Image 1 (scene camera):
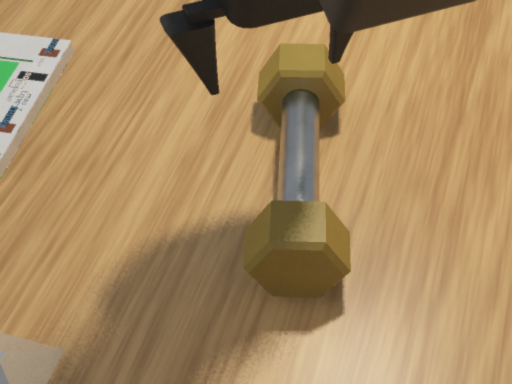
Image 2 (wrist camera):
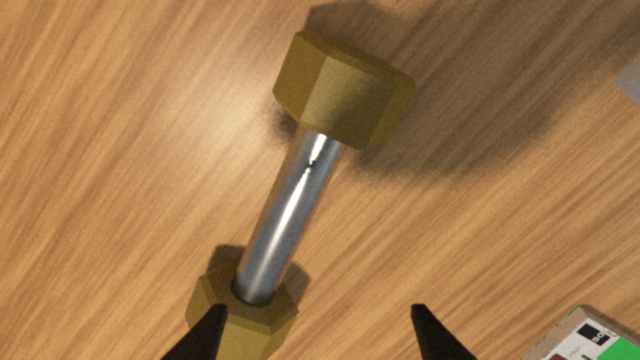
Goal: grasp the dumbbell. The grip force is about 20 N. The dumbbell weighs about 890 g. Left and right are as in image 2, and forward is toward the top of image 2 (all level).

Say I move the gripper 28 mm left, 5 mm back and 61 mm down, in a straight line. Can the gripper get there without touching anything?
Yes

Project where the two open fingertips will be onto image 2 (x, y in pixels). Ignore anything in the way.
(194, 231) and (326, 231)

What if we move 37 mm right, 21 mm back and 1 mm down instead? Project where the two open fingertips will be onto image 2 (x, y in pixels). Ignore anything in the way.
(335, 355) and (507, 355)

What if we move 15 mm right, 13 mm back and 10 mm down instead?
(275, 318) and (442, 319)

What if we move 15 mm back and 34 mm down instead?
(246, 284) and (392, 284)

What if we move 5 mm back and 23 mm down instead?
(239, 281) and (398, 281)
